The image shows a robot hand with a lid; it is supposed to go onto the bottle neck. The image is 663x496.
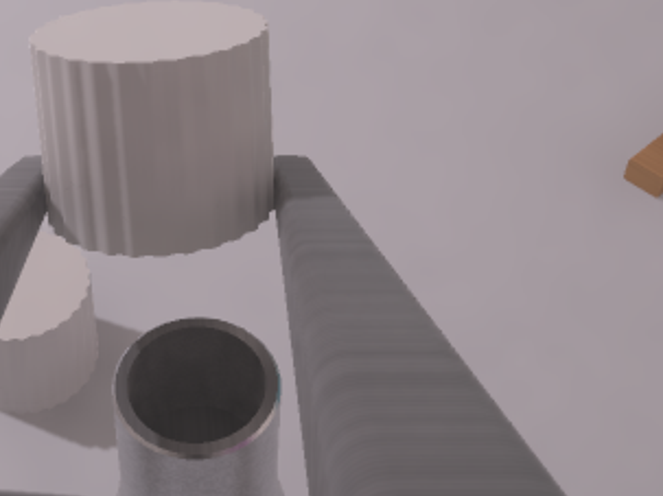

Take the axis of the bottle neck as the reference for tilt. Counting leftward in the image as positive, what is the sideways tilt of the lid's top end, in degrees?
2°

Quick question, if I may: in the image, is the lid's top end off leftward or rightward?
It is off 2° leftward.

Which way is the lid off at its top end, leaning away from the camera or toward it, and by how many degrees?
Away from the camera, 21°

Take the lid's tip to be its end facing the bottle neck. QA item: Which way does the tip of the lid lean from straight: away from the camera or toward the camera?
The tip leans 21° toward the camera.

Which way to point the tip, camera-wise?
Away from the camera.

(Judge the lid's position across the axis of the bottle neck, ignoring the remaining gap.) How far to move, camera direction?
13 mm toward the camera.

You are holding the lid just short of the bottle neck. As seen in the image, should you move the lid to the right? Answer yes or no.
Yes

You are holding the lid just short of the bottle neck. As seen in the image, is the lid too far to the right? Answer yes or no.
No

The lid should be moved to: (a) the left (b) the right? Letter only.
b
